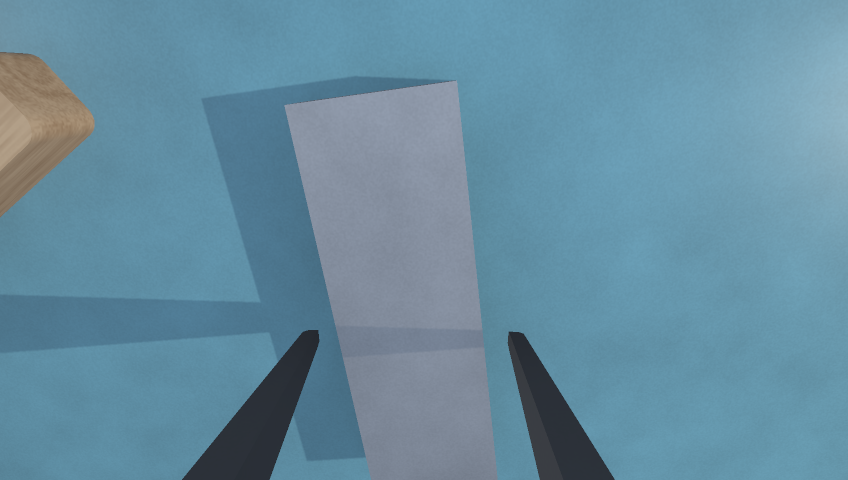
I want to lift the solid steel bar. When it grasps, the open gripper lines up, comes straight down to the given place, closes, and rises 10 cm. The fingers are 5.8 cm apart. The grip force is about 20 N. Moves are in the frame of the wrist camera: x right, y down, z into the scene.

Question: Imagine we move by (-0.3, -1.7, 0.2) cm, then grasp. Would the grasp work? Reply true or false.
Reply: true
